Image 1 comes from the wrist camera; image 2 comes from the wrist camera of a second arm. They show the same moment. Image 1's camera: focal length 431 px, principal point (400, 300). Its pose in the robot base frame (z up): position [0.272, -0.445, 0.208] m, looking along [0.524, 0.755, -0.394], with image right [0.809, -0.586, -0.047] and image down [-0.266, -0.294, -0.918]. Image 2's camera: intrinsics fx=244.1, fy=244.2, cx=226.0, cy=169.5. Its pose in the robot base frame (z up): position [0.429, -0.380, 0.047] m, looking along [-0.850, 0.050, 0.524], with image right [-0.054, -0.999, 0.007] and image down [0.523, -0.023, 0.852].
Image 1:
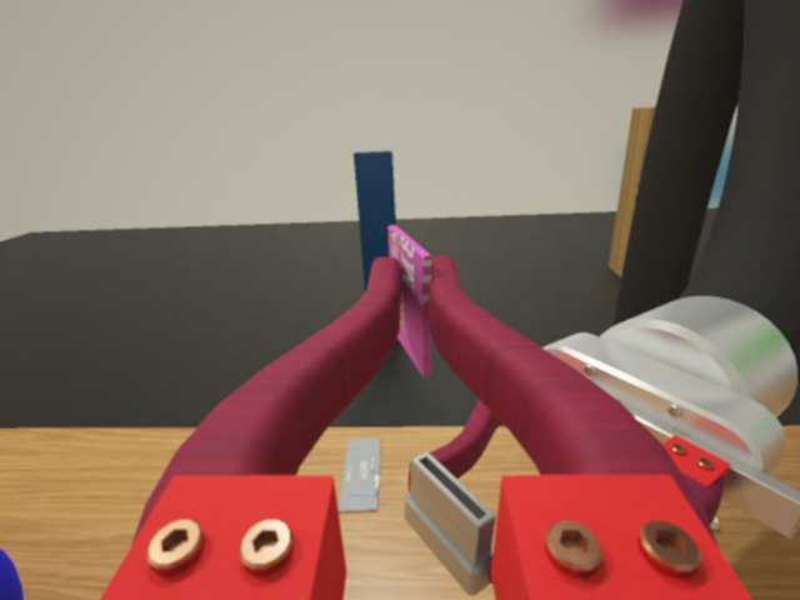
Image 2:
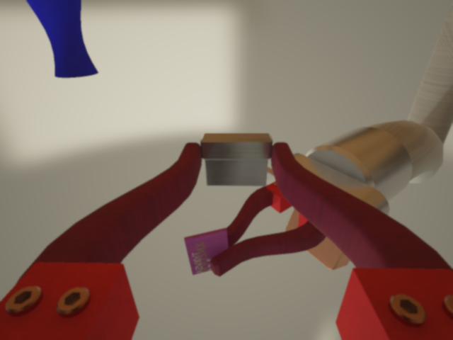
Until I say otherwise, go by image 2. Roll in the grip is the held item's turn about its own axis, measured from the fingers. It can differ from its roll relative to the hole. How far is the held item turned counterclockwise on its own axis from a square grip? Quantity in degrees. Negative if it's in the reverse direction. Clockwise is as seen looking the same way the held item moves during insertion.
20
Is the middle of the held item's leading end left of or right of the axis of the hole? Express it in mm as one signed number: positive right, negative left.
-16.9
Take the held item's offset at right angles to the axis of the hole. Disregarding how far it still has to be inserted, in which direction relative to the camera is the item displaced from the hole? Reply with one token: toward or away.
away
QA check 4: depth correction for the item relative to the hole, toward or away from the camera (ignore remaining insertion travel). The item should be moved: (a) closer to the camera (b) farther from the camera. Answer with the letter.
a
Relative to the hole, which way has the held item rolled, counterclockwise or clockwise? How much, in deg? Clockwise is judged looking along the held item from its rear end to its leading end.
clockwise, 16 degrees
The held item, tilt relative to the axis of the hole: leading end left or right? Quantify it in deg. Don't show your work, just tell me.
left, 3 degrees
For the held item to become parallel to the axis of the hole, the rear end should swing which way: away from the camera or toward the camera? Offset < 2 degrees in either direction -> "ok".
toward
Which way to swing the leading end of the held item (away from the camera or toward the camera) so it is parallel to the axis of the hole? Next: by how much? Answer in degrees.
away, 5 degrees
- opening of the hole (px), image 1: (450, 484)
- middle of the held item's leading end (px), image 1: (410, 351)
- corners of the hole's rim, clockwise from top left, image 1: (418, 460), (426, 456), (487, 513), (478, 519)
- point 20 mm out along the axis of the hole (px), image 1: (455, 424)
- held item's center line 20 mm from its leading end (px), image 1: (408, 284)
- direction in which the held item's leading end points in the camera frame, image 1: [0.03, 0.89, 0.45]
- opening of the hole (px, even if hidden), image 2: (236, 183)
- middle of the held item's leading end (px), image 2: (205, 233)
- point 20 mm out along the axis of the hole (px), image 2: (236, 216)
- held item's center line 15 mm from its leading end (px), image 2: (208, 251)
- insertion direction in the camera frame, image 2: [-0.02, -0.89, -0.46]
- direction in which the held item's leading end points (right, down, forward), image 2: [-0.07, -0.84, -0.54]
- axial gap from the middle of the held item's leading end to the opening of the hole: 34.1 mm
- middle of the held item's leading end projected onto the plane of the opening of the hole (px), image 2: (201, 180)
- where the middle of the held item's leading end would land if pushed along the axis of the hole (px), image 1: (407, 451)
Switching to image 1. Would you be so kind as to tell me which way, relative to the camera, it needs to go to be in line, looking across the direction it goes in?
Toward the camera
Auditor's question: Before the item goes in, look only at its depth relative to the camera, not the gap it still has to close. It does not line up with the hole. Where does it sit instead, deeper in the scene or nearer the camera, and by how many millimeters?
Deeper in the scene, 11.5 mm
